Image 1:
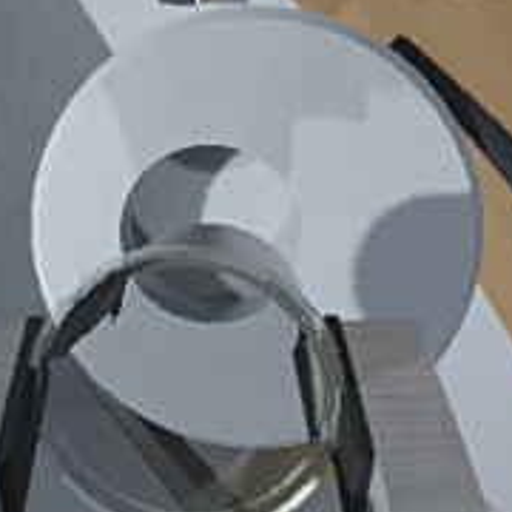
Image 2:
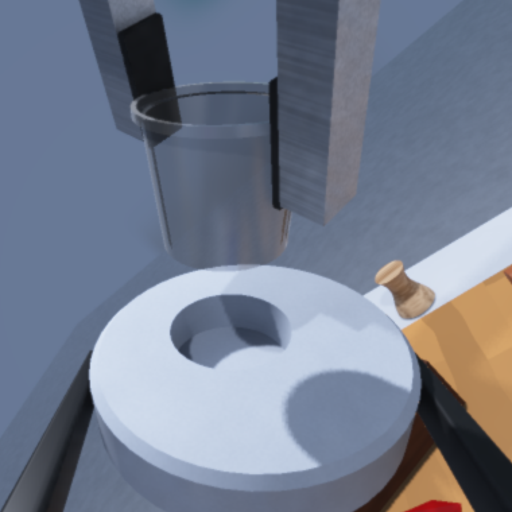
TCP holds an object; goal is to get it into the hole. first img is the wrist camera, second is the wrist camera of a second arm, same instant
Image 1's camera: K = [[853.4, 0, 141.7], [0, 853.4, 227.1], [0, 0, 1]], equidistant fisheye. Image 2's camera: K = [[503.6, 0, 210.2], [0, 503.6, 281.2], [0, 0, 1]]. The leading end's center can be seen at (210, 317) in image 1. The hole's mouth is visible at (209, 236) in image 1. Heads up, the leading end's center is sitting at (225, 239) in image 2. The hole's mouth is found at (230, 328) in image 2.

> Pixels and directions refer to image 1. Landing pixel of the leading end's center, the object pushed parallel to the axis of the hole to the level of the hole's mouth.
(225, 262)
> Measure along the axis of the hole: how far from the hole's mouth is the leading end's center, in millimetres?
29.6 mm
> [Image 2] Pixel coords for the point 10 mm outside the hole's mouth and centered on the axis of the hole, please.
(230, 297)
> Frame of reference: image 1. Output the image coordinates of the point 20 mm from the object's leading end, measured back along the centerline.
(194, 370)
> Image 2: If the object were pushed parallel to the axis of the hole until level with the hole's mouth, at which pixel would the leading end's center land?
(226, 341)
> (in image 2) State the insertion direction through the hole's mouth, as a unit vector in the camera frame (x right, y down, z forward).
[0.03, 0.84, 0.54]
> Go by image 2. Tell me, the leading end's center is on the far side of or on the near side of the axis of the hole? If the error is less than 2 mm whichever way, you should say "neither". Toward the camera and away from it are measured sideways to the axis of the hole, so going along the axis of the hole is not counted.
Near side
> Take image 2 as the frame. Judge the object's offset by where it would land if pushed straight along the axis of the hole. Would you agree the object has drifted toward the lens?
Yes
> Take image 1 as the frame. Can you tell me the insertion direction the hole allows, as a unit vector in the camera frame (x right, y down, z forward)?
[0.17, -0.22, 0.96]
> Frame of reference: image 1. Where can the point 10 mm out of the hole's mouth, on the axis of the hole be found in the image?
(204, 250)
